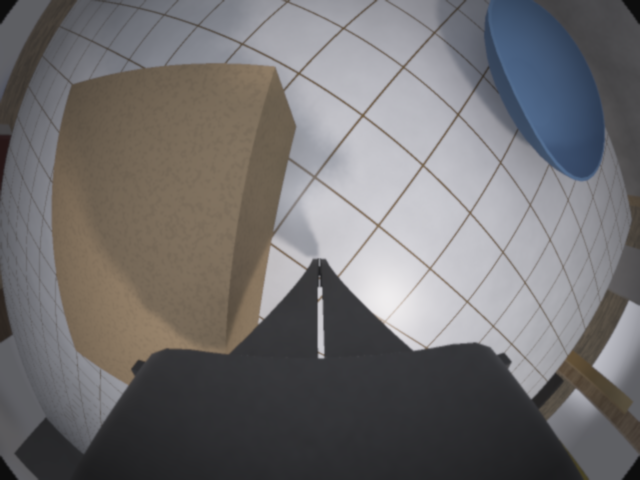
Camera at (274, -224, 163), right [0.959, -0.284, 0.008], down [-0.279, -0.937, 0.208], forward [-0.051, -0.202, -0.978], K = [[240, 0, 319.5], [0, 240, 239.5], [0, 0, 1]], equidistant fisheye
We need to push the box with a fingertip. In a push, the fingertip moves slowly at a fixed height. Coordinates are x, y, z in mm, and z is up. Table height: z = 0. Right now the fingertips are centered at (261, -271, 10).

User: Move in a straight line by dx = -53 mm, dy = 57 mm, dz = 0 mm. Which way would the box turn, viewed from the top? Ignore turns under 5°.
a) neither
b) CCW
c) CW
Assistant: b
